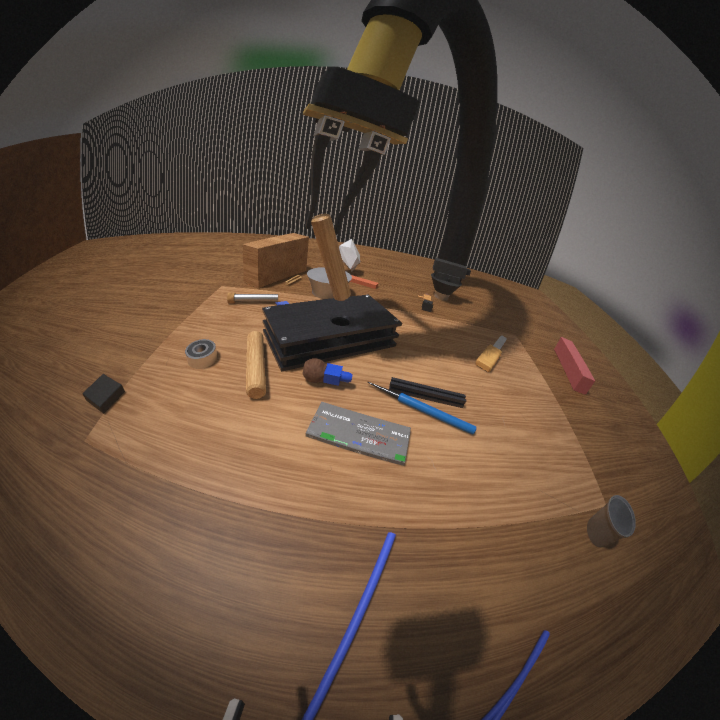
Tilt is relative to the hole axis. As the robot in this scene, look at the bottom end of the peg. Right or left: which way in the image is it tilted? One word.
right

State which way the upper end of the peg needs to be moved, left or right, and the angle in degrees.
Right, 20 degrees

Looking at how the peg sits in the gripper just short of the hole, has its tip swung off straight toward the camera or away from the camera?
Its tip has swung 7° away from the camera.

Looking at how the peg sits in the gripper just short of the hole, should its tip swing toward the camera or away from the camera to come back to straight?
Its tip should swing 7° toward the camera.

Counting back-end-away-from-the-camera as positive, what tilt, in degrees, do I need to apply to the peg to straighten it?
7 degrees
